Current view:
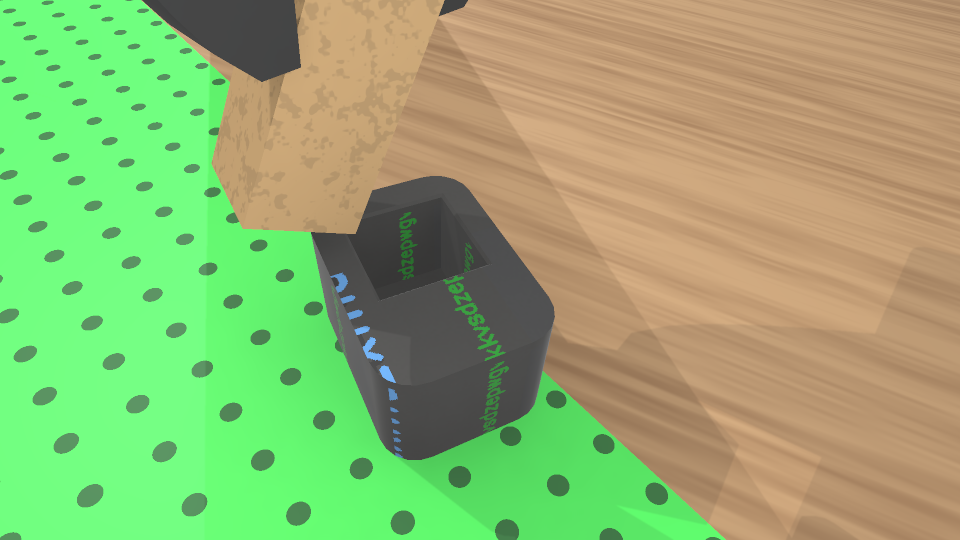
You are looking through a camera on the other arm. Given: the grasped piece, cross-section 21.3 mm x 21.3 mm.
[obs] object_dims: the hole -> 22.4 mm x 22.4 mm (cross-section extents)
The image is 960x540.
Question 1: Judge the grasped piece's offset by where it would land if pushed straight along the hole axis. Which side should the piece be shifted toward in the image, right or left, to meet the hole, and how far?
Right, 23.4 mm

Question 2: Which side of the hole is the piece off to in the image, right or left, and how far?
Left, 23.4 mm

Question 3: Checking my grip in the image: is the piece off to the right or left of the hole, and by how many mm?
Left, 23.4 mm

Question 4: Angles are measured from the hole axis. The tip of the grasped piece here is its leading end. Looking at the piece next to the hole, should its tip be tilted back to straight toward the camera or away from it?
Its tip should be tilted back away from the camera.

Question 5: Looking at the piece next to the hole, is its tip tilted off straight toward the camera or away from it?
Its tip is tilted off toward the camera.

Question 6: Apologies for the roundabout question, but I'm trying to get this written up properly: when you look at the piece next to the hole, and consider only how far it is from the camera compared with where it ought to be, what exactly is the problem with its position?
It's too far from the camera

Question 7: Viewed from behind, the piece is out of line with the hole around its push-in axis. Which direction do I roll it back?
Clockwise

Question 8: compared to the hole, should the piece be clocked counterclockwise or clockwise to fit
clockwise

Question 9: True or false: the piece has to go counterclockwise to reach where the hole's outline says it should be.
False.

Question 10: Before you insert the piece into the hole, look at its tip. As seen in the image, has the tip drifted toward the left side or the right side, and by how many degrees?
The left side, 24 degrees

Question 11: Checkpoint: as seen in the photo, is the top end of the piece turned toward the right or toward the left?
right

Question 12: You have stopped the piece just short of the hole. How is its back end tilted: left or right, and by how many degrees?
Right, 24°
